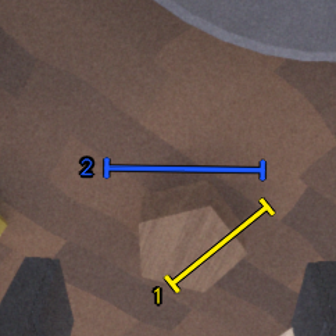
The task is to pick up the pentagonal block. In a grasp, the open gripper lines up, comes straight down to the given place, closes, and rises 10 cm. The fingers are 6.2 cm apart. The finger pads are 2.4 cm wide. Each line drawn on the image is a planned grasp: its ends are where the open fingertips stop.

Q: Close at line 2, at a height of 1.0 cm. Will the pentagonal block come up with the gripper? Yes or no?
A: No
